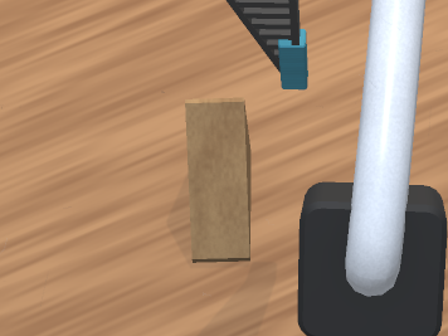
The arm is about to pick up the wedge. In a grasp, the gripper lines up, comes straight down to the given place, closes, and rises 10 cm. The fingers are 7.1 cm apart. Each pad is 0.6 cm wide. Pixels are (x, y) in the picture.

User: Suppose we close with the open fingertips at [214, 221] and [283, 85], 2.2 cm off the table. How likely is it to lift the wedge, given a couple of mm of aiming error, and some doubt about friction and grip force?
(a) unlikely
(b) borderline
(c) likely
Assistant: a
